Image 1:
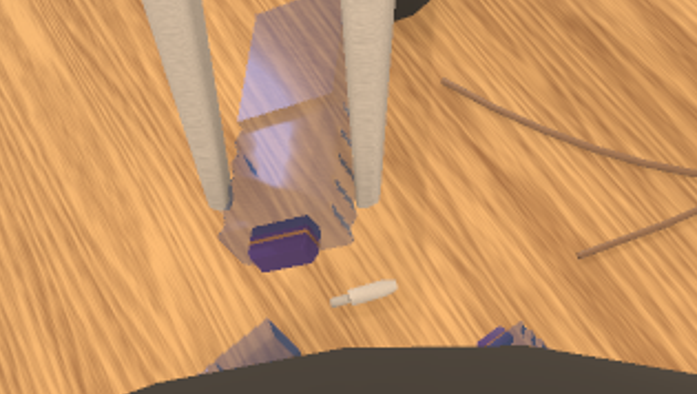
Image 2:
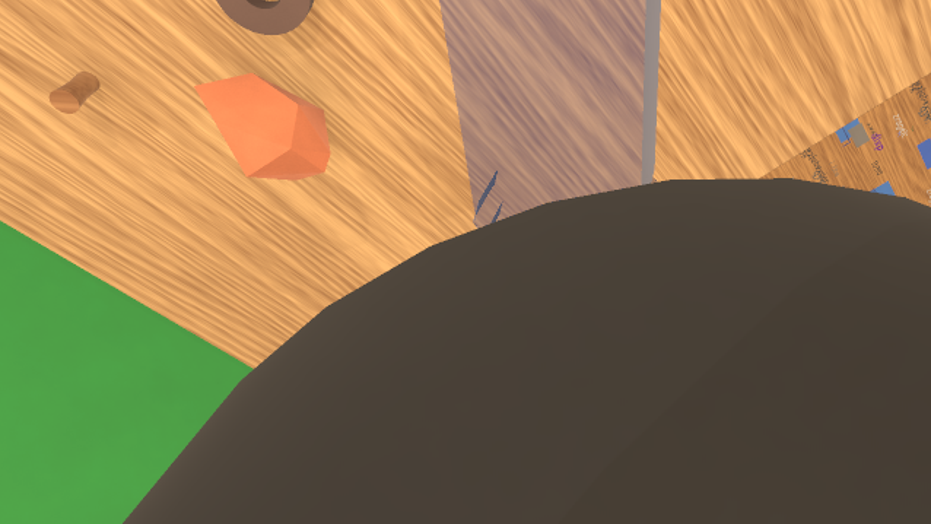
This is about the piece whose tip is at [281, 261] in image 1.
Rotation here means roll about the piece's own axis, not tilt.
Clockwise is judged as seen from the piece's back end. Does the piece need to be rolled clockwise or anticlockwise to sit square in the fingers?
Anticlockwise
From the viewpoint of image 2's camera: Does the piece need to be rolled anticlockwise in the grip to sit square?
Yes
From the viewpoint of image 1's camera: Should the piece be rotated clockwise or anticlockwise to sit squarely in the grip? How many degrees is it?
Clockwise, 19°
